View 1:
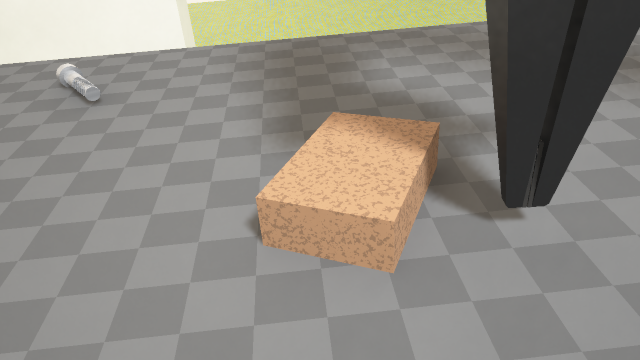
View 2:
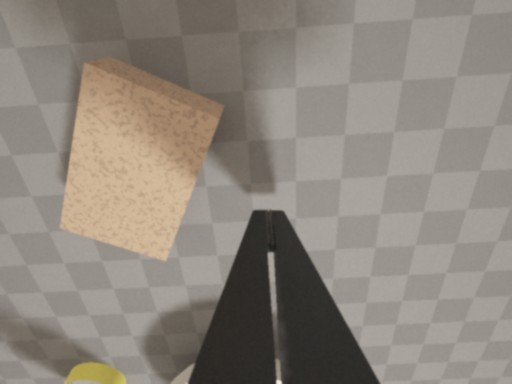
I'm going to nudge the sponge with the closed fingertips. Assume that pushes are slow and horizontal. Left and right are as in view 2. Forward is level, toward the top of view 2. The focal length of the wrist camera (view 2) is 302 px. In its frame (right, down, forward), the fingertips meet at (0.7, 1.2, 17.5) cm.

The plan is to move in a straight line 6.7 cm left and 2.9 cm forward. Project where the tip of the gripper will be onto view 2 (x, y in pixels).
(142, 167)

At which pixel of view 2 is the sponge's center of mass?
(140, 168)

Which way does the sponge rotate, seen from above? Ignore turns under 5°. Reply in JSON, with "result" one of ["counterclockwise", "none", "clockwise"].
{"result": "none"}

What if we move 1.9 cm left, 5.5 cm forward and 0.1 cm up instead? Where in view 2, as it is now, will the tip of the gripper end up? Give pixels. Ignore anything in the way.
(230, 119)

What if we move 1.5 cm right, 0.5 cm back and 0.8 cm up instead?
(295, 229)
